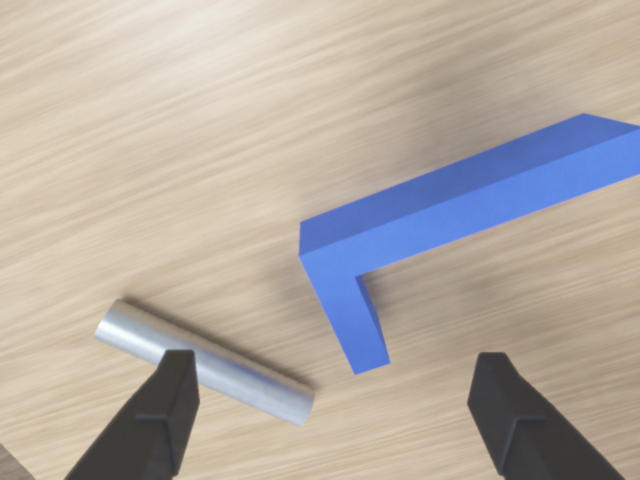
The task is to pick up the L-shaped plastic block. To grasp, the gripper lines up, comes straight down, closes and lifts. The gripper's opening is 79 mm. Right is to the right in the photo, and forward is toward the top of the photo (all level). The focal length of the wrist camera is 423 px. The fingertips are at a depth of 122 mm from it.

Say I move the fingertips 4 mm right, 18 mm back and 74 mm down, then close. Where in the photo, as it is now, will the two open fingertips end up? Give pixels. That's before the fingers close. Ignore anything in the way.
[249, 293] and [419, 295]

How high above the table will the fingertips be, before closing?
7 mm

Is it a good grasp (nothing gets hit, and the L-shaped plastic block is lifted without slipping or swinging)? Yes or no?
Yes
